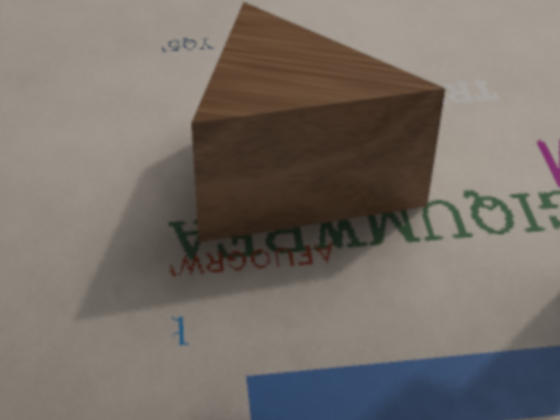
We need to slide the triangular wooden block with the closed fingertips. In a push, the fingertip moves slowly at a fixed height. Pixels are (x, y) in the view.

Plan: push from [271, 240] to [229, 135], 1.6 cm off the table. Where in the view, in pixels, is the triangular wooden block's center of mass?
[291, 128]

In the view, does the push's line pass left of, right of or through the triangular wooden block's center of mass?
Left of it

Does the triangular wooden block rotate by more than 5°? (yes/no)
yes
